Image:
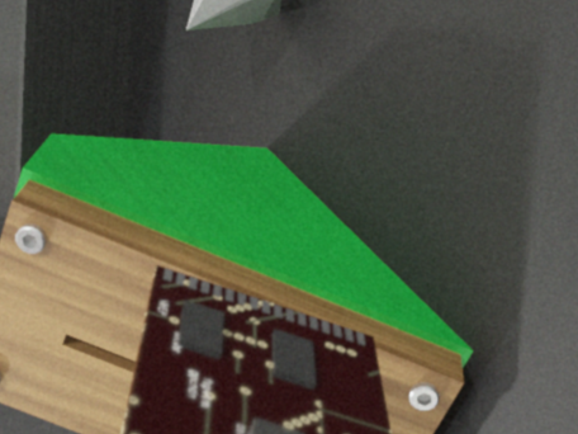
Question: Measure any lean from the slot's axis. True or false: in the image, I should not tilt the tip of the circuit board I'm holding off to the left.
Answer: True
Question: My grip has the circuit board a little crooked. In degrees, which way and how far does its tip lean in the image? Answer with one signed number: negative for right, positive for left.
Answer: 6°
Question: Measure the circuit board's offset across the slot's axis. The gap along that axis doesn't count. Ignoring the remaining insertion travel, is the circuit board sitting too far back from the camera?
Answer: No.
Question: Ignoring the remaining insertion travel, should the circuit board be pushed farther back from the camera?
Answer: Yes.
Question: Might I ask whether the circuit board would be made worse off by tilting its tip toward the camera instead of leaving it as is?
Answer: No
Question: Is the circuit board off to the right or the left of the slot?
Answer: It's off to the right.
